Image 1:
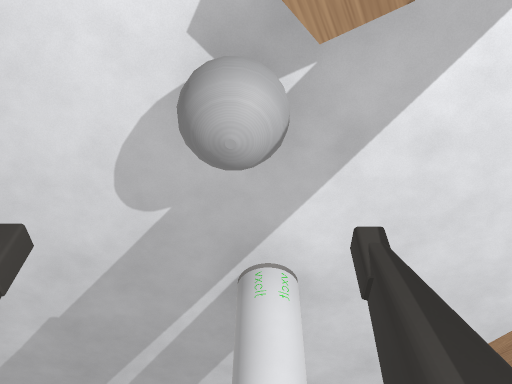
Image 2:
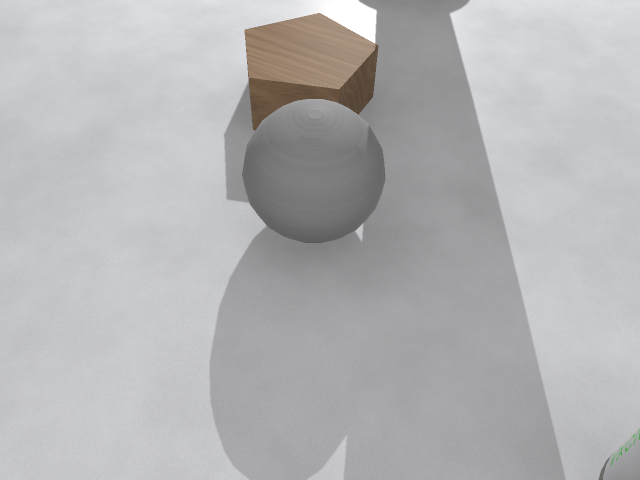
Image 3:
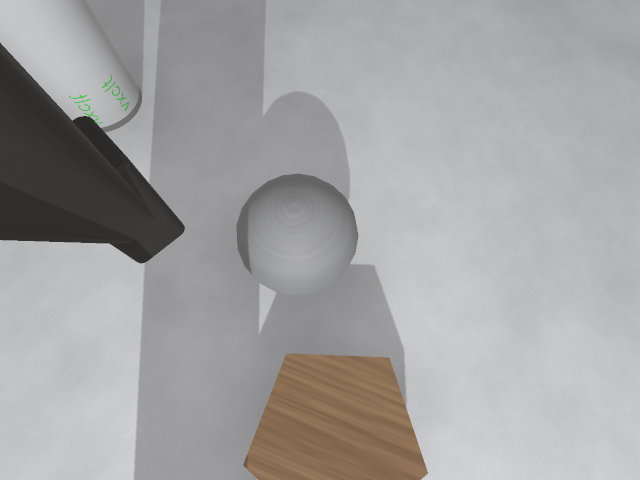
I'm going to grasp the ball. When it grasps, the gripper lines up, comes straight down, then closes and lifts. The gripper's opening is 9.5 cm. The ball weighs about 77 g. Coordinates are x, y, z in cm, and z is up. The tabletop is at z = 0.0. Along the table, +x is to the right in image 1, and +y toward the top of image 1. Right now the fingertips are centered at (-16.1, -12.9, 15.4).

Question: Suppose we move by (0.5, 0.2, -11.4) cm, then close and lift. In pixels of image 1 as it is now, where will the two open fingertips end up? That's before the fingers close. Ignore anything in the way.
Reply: (136, 75) and (324, 76)

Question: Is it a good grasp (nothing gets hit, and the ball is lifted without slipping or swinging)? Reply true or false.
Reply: false
